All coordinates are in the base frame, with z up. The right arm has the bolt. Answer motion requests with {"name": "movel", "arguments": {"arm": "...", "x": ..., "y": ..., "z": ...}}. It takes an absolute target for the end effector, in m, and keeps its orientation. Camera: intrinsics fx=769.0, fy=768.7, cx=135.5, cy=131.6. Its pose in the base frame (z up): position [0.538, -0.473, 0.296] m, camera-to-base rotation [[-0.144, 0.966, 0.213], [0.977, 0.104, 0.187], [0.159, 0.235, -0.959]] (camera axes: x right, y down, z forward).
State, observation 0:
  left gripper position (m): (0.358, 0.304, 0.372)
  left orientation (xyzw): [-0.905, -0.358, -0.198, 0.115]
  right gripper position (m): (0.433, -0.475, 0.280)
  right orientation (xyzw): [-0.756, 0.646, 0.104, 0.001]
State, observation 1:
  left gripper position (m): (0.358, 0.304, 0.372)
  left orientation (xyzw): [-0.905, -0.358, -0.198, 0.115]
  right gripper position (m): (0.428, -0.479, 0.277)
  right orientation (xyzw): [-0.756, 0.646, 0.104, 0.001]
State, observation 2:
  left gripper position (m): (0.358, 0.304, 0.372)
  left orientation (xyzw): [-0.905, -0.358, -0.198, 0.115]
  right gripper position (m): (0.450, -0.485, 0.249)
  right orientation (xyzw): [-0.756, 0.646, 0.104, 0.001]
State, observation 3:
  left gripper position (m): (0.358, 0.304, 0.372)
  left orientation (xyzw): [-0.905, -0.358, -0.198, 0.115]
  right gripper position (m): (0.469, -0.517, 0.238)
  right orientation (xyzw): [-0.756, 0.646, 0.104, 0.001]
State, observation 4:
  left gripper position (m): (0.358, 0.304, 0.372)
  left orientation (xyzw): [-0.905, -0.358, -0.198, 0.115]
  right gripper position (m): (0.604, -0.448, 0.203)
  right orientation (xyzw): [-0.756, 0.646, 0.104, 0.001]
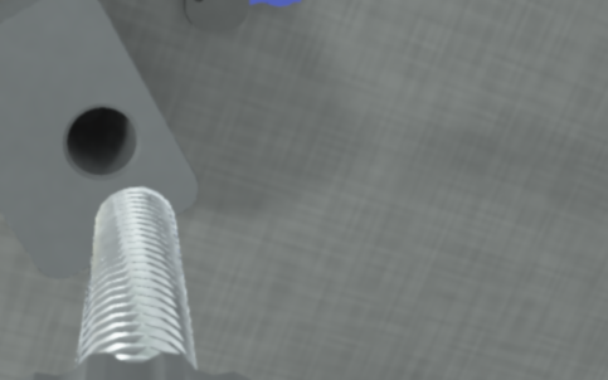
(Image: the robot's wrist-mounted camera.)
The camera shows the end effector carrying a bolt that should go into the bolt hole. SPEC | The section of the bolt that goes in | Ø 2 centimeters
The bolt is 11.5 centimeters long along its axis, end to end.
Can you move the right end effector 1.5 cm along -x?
{"name": "movel", "arguments": {"arm": "right", "x": 0.589, "y": -0.448, "z": 0.203}}

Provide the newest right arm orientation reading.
[-0.756, 0.646, 0.104, 0.001]
